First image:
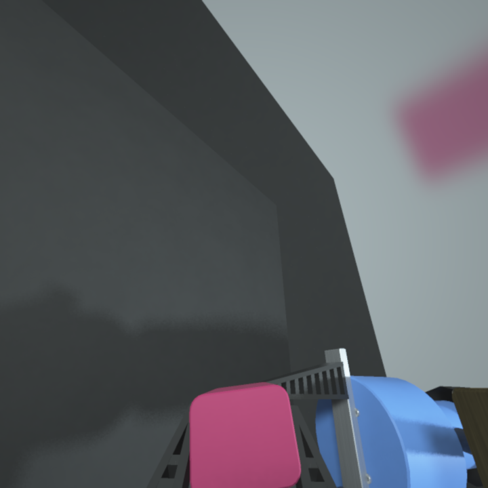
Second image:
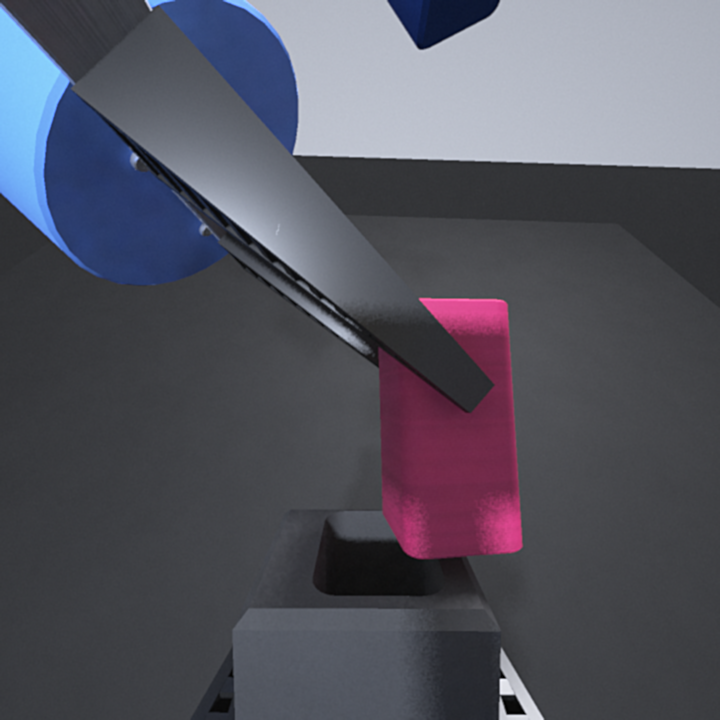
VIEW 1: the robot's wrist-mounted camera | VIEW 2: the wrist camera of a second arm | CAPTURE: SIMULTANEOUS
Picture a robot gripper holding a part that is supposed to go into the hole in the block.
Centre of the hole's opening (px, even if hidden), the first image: [242, 455]
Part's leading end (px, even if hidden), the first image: [243, 414]
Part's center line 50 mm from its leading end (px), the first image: [242, 435]
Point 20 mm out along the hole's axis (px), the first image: [250, 467]
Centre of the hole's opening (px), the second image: [376, 545]
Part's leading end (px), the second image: [443, 528]
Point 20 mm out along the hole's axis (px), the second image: [376, 466]
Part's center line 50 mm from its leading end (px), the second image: [435, 330]
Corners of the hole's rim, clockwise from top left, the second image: [326, 511], [422, 511], [450, 596], [308, 595]
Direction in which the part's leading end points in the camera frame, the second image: [0.02, 0.99, -0.10]
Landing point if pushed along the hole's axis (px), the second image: [443, 543]
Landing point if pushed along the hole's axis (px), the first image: [242, 414]

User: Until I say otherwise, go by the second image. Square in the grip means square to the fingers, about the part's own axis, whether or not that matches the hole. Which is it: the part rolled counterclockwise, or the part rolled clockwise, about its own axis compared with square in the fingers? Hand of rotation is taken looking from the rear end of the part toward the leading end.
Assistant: Counterclockwise

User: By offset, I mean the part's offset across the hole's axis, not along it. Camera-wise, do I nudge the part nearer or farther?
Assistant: nearer

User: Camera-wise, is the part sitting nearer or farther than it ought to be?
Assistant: farther

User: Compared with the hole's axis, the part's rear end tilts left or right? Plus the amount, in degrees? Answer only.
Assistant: Left, 2°

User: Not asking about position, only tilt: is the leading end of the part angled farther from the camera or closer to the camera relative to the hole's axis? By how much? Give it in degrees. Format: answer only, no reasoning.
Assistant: Closer, 9°

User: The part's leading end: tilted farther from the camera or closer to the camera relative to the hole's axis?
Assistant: Closer

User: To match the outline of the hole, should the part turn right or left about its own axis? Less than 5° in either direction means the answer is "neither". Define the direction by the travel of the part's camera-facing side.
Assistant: Left

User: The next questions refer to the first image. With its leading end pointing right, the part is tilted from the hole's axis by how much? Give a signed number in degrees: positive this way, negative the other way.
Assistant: 10

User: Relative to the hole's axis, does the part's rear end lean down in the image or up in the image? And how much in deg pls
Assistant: Down, 1°
